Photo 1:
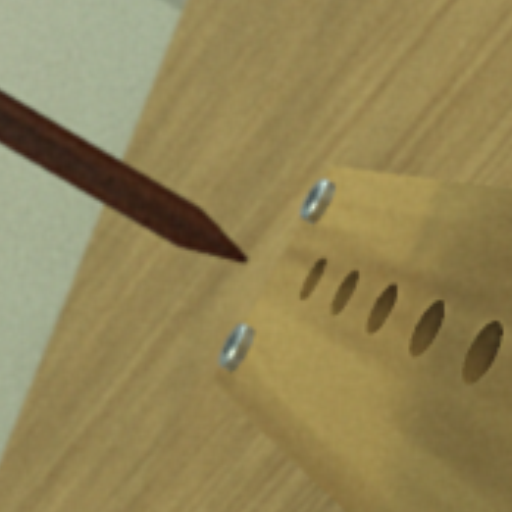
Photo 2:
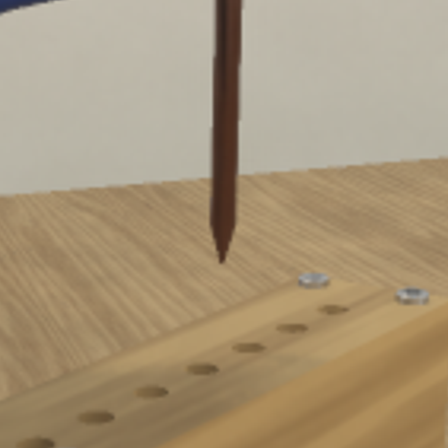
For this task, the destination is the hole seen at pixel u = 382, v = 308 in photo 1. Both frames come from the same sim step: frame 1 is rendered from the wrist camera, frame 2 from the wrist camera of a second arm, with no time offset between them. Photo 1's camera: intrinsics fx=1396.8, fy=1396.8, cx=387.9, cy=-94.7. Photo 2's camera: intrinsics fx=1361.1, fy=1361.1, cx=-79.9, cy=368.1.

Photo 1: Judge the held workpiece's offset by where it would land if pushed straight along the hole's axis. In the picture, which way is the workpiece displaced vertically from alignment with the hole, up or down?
Down
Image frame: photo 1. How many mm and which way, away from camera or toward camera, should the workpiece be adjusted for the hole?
4.2 mm away from the camera.
